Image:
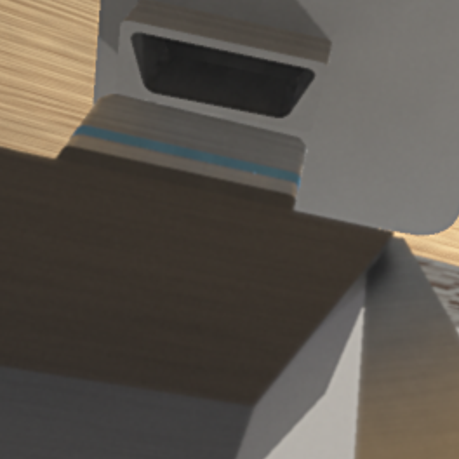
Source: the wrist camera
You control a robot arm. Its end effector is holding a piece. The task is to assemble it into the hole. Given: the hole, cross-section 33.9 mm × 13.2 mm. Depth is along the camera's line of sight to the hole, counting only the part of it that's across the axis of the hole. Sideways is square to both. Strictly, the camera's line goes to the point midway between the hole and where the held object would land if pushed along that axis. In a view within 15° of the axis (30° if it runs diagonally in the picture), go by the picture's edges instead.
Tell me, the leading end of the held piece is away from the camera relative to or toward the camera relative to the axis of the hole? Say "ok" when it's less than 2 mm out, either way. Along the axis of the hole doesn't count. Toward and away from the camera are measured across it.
ok

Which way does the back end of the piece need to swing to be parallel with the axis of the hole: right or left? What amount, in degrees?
0°

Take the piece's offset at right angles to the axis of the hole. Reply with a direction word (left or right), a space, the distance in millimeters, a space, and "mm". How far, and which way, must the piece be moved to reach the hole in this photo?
left 1 mm

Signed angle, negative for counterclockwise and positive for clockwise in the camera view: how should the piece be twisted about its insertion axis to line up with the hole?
-3°

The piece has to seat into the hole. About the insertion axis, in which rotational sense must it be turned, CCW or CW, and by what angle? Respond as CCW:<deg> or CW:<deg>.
CCW:3

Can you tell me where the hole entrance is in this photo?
(221, 78)

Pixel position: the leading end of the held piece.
(202, 143)

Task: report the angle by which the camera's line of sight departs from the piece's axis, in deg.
43°

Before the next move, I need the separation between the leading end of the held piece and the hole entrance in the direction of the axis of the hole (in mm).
17 mm

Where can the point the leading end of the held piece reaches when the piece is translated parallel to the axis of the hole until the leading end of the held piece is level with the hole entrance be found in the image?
(228, 82)

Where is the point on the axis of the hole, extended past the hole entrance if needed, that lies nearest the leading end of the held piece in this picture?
(193, 139)

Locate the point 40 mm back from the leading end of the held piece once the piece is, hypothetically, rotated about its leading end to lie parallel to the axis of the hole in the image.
(100, 378)

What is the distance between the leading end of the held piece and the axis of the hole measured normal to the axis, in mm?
2 mm
